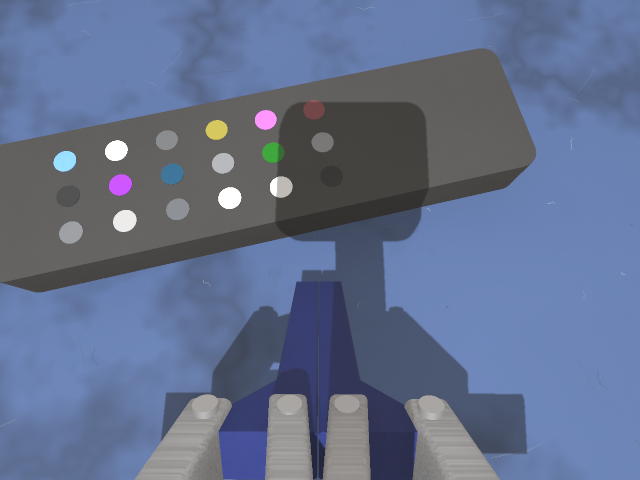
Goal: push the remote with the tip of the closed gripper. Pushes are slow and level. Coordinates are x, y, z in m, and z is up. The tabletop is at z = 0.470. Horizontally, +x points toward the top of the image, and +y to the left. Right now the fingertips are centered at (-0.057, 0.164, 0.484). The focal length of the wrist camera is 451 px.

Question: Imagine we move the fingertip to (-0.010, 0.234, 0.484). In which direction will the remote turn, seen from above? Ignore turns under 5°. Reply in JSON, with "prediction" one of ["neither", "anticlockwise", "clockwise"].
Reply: {"prediction": "clockwise"}

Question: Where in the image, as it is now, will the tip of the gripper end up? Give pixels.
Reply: (105, 154)

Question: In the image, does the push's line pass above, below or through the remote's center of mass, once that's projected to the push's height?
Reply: Below it
